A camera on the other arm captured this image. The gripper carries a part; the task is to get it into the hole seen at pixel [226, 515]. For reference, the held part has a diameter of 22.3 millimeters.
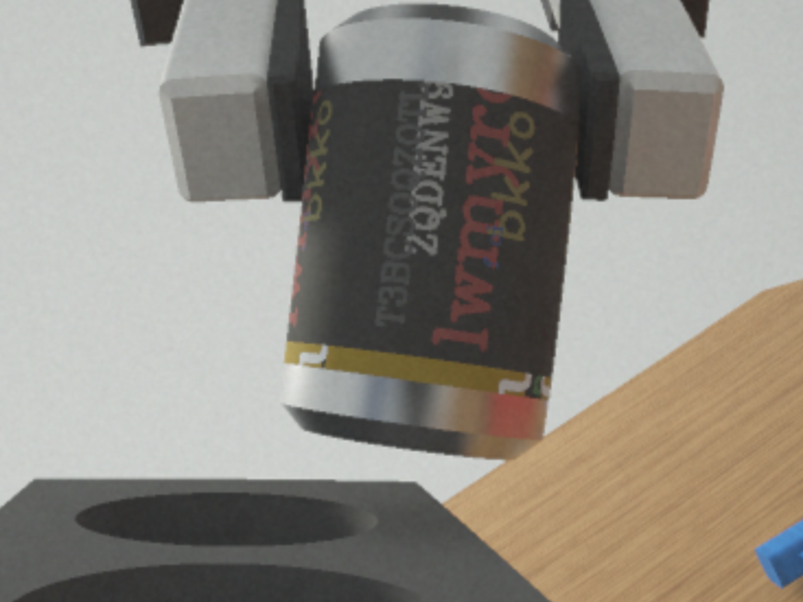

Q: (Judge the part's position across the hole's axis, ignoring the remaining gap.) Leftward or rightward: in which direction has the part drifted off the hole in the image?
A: Rightward
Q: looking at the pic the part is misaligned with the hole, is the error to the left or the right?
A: to the right
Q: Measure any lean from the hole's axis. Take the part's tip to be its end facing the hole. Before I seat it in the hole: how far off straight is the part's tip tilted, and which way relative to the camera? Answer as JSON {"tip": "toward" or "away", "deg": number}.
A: {"tip": "toward", "deg": 2}
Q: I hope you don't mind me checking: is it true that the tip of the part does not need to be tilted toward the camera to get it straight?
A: Yes
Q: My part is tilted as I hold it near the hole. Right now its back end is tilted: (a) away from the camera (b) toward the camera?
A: a
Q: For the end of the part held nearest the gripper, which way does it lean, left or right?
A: right
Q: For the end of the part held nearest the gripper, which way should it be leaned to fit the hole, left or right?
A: left
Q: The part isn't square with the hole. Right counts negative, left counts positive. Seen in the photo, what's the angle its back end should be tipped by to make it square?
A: 6°
